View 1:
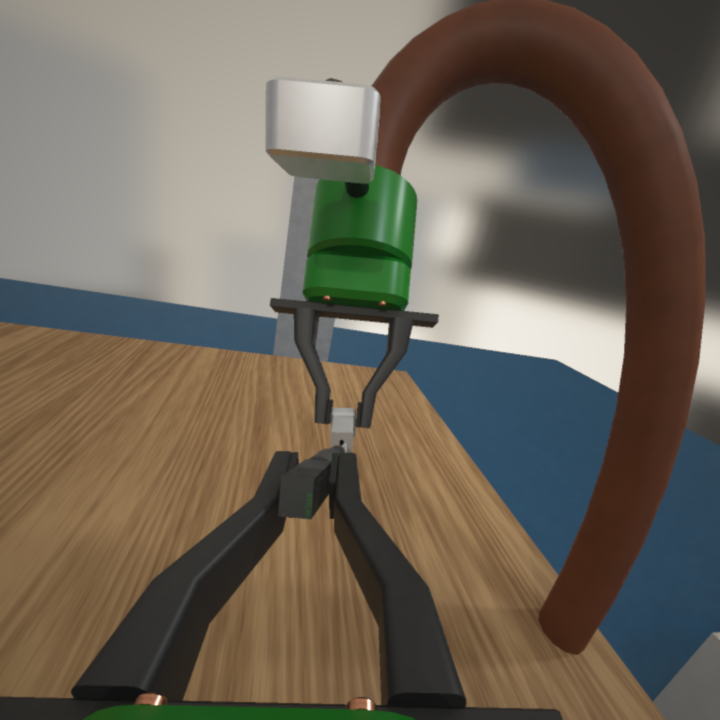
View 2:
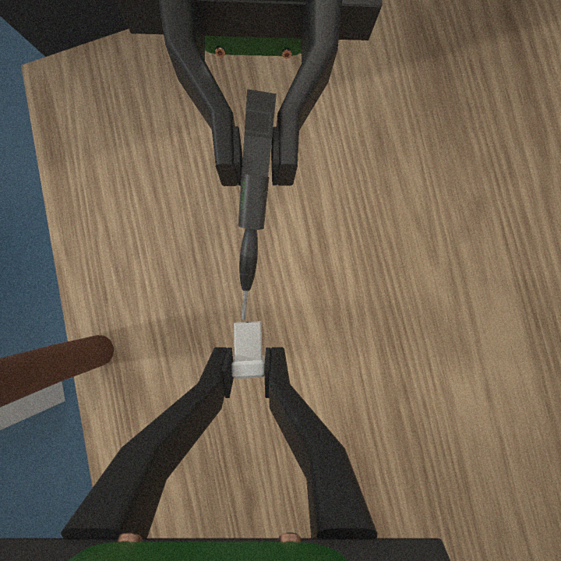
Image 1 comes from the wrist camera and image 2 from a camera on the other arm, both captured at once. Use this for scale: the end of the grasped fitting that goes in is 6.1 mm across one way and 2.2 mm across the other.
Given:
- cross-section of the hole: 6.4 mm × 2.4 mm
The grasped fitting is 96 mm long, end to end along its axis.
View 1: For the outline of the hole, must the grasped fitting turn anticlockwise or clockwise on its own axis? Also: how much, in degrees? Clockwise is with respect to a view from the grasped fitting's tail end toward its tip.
Can't tell exactly from this view: probably between 12° clockwise and 16° anticlockwise. A closer look or another angle would help.
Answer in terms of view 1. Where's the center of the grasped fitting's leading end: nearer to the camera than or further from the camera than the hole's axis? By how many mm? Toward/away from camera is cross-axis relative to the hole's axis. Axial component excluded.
0.8 mm further
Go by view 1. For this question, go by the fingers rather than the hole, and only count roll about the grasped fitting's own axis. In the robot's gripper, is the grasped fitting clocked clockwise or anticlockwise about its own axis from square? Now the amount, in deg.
Can't tell exactly from this view: probably between 16° clockwise and 12° anticlockwise. A closer look or another angle would help.
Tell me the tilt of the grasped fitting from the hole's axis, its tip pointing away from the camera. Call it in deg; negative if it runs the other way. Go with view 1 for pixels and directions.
29
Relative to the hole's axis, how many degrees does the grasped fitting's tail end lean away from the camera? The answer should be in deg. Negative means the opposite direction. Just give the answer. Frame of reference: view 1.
-29
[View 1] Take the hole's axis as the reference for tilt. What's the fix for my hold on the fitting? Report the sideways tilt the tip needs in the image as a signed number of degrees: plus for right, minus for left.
-9°
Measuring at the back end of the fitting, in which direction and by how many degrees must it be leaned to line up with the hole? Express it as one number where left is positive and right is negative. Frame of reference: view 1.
-9°
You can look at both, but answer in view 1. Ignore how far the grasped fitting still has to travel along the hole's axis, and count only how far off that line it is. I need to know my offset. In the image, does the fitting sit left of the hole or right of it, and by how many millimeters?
Right of it, 2.4 mm
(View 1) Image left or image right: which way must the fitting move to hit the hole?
Image left
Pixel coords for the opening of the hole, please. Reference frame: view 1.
(341, 444)
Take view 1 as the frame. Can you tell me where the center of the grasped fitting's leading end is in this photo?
(345, 448)
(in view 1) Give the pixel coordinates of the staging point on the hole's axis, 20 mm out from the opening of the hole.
(339, 467)
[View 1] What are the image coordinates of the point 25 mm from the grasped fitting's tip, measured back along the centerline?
(337, 455)
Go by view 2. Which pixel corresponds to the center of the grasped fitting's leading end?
(243, 317)
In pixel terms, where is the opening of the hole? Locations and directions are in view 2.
(248, 322)
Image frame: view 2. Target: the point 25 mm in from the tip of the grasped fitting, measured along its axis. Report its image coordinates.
(247, 272)
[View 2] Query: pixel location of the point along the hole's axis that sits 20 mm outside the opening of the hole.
(247, 283)
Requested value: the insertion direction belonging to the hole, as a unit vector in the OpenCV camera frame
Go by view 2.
[0.04, 0.99, -0.10]
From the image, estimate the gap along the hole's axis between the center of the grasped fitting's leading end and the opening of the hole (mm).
2.2
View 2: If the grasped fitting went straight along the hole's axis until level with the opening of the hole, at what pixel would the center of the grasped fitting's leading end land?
(243, 322)
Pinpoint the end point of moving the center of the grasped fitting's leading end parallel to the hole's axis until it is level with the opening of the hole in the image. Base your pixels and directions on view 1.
(345, 445)
